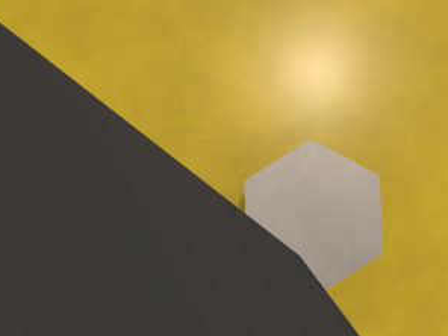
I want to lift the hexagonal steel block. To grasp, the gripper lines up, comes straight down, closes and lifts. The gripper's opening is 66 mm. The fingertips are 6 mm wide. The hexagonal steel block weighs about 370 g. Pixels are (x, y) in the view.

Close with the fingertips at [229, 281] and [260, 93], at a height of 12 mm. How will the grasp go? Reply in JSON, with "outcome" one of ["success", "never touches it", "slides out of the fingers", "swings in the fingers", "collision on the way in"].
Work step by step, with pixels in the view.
Way in: clear.
The fingers overlap it by 18 mm from their tips.
They meet a corner or a slope.
That's too steep for friction to hold.
Answer: {"outcome": "slides out of the fingers"}
